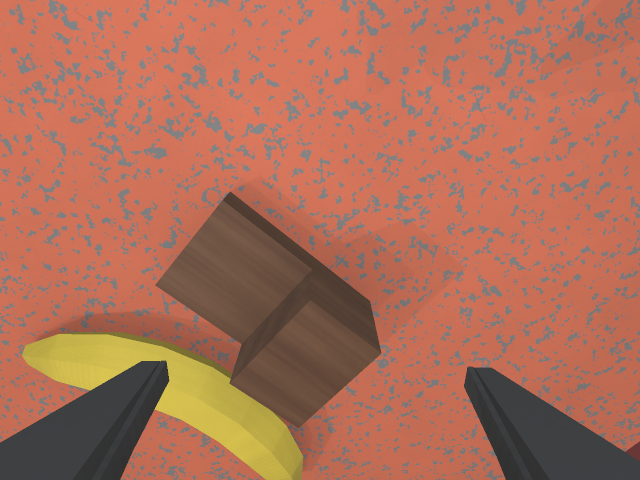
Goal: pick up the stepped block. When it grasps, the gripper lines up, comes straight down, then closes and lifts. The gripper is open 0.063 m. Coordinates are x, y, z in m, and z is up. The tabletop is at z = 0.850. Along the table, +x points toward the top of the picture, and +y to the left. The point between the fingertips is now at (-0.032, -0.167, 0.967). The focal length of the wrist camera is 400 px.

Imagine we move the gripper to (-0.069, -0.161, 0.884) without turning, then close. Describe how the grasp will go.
It slips out as the fingers close.

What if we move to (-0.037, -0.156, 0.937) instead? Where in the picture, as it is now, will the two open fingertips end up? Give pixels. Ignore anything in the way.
(169, 314) and (388, 318)
